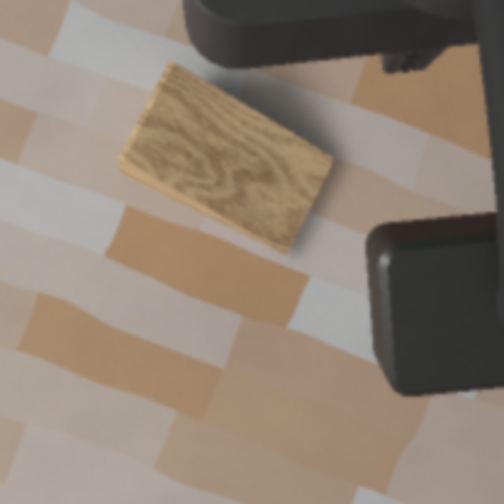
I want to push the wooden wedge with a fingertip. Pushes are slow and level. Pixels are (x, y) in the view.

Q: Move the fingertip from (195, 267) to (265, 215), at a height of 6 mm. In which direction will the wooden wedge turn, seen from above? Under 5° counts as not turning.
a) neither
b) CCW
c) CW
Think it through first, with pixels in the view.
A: In the view, it goes mostly right.
The center of mass is at (206, 150).
The push's line passes below the center of mass.
Pushing right, below the center of mass, turns it counterclockwise.
Answer: b
